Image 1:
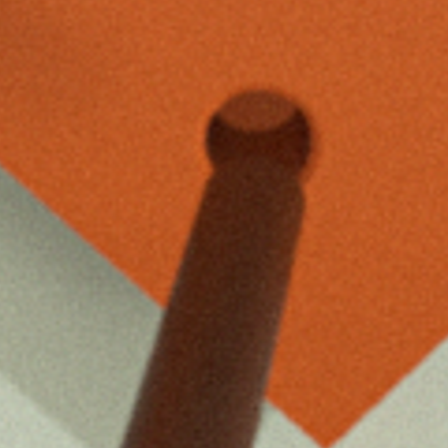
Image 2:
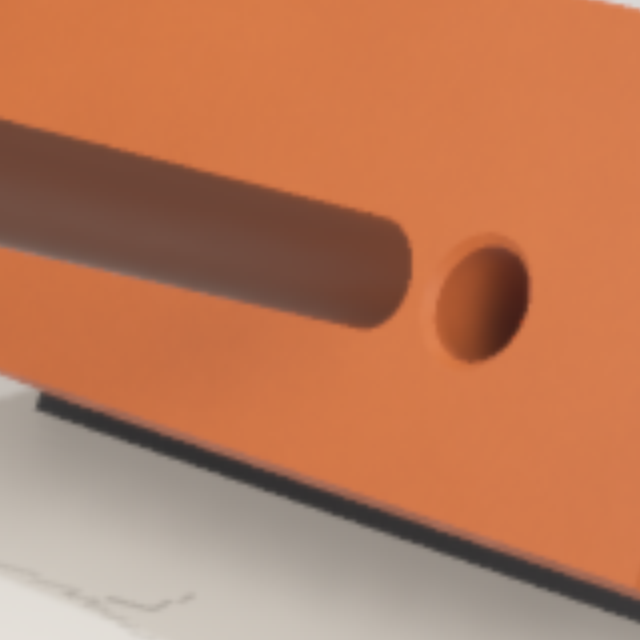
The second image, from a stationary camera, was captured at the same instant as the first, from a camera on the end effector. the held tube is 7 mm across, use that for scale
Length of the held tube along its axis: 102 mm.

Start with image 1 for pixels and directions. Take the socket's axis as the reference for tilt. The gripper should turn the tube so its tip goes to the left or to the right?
So the tip goes to the left.
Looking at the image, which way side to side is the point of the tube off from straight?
Right
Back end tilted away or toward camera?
away
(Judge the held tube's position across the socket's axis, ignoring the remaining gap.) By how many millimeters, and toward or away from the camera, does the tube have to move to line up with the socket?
1.1 mm toward the camera.
